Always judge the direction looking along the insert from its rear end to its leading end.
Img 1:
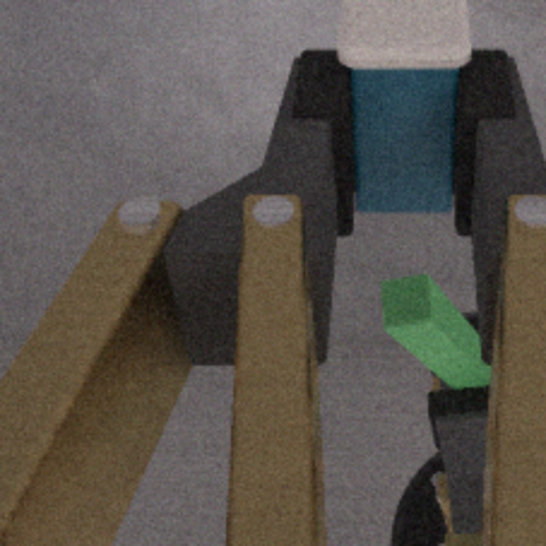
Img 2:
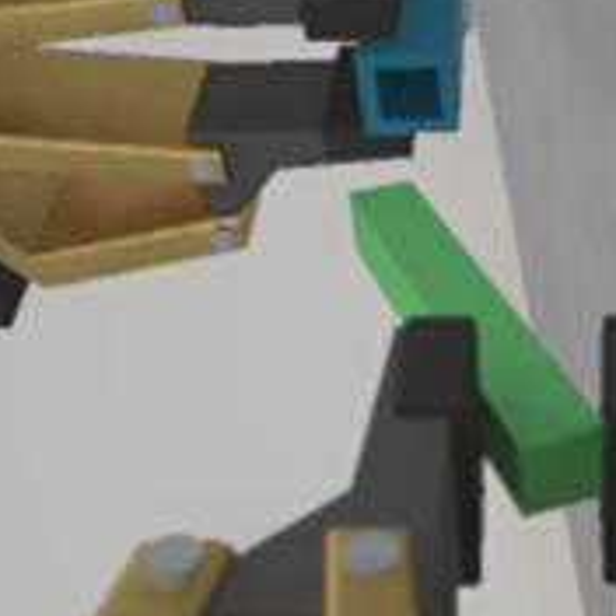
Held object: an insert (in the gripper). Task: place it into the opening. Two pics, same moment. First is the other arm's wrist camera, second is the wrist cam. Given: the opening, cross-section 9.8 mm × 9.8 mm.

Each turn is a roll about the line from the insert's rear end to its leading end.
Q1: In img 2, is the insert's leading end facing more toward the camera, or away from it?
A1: Away
